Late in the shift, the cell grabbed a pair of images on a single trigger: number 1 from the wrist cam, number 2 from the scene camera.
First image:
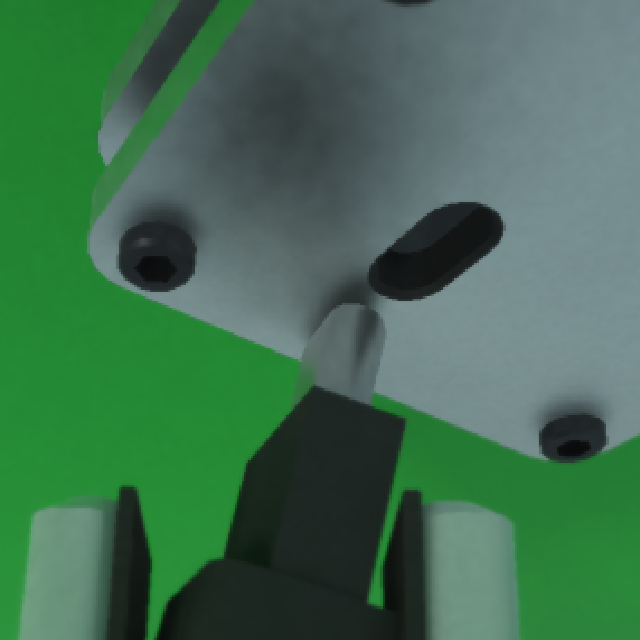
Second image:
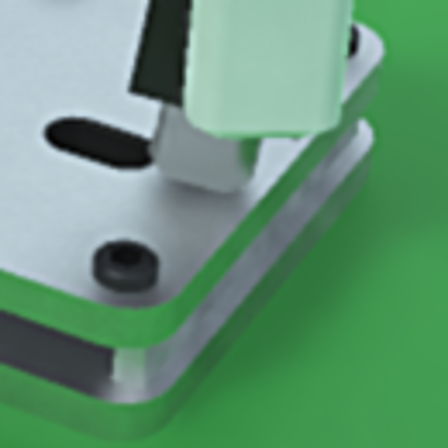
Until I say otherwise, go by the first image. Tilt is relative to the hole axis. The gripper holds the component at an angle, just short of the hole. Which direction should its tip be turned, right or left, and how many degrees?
Left, 12 degrees
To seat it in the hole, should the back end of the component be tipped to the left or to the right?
right
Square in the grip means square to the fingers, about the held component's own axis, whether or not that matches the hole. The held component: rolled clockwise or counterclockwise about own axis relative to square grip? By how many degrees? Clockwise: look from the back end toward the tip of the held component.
Clockwise, 19°
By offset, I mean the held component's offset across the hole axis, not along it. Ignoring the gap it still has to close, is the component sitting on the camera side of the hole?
No
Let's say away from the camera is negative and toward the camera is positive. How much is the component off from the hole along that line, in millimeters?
-7.7 mm
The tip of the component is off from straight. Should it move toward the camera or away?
away
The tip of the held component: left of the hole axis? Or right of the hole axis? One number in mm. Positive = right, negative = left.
-7.1
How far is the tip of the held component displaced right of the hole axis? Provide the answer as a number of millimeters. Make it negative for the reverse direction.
-7.1
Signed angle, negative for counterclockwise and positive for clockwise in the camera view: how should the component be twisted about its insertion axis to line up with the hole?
15°
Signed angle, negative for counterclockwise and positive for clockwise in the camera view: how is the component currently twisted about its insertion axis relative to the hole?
-15°
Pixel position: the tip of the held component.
(345, 333)
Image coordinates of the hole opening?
(433, 254)
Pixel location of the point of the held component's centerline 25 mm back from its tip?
(282, 604)
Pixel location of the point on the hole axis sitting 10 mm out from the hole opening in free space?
(437, 363)
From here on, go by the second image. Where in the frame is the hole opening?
(101, 143)
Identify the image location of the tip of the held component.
(200, 169)
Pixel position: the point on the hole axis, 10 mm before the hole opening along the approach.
(108, 55)
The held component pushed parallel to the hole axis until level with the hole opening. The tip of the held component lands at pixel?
(199, 177)
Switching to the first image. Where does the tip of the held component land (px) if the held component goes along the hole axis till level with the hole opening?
(345, 324)
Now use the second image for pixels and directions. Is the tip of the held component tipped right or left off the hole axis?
Left
